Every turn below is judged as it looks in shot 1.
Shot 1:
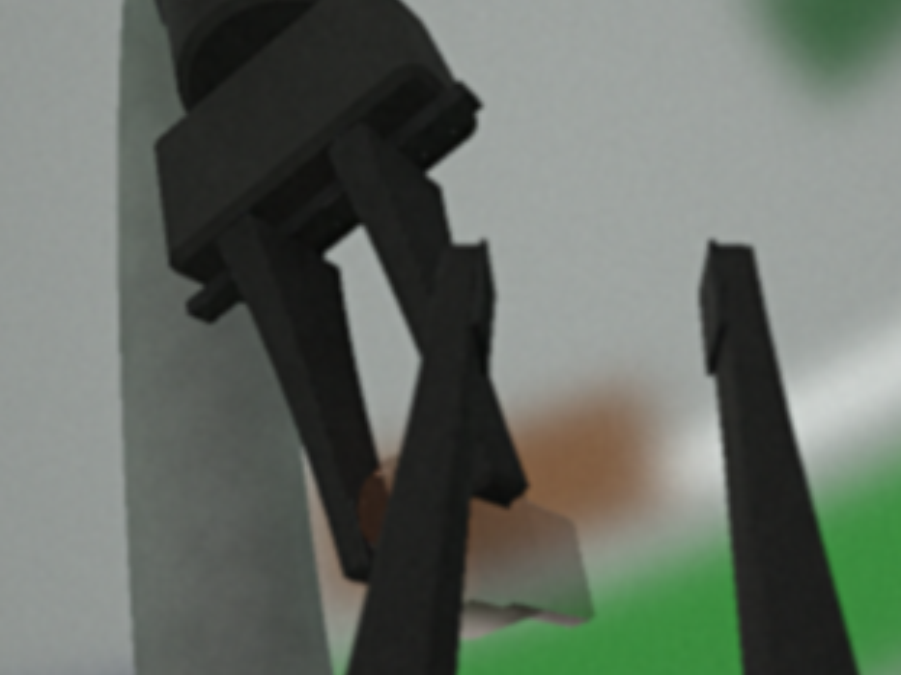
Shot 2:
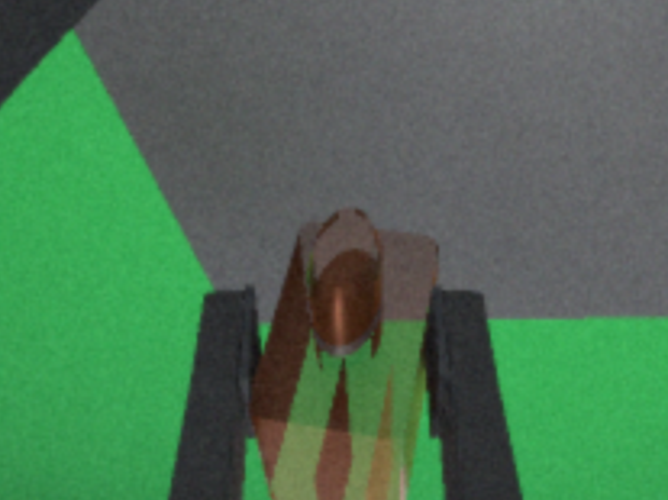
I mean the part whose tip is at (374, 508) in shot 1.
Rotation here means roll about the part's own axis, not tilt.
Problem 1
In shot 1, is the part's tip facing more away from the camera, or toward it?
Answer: Toward
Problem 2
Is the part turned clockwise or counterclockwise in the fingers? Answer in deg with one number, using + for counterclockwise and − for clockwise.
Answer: -12
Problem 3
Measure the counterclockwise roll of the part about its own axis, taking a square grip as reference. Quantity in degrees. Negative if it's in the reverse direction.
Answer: -12
